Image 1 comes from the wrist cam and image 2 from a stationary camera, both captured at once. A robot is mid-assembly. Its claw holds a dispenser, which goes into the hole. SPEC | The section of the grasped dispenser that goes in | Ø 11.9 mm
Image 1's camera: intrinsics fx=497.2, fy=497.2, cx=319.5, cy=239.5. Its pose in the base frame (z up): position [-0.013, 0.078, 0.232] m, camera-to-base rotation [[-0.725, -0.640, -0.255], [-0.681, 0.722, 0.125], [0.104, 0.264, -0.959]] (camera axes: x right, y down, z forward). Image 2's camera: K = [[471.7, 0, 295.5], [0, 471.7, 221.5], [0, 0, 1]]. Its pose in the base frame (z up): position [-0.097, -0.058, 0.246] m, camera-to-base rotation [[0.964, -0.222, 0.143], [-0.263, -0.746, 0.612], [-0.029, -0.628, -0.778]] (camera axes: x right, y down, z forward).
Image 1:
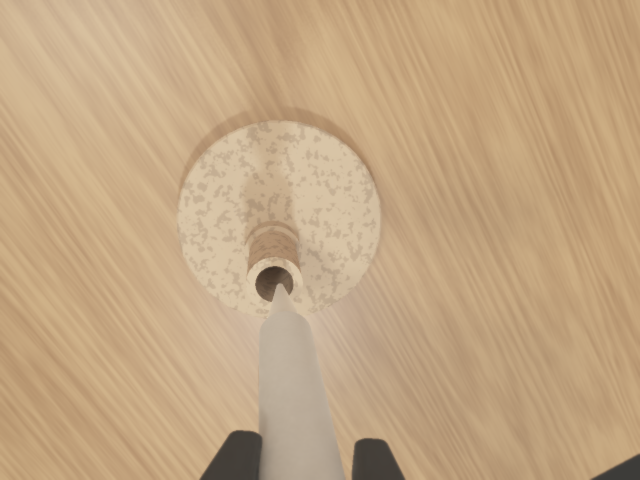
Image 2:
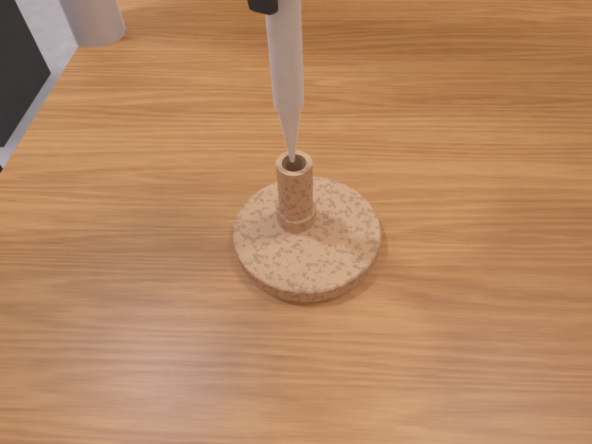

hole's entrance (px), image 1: (274, 284)
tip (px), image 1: (280, 286)
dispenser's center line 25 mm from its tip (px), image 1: (283, 317)
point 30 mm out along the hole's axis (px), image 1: (276, 320)
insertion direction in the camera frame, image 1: [-0.10, -0.26, 0.96]
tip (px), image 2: (292, 160)
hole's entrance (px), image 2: (294, 162)
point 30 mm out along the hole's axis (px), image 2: (292, 118)
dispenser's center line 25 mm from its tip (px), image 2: (290, 123)
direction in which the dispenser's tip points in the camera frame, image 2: [0.04, 0.62, 0.78]
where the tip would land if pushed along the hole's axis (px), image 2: (292, 164)
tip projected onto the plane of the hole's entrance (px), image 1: (279, 283)
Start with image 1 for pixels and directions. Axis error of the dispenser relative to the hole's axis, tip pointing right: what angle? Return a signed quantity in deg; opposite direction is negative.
-1
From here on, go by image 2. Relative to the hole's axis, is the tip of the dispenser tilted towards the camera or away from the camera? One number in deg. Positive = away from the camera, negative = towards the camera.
1
